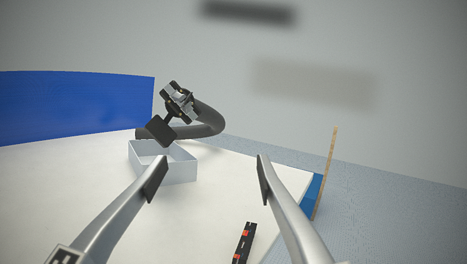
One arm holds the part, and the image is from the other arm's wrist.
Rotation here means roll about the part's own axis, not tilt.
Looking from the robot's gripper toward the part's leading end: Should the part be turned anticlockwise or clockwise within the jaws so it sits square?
Anticlockwise

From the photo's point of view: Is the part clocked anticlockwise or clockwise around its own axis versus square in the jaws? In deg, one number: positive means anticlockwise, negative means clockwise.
+15.2

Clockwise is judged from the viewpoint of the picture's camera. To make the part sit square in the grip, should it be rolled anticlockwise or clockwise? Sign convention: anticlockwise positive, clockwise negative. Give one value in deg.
-15.2
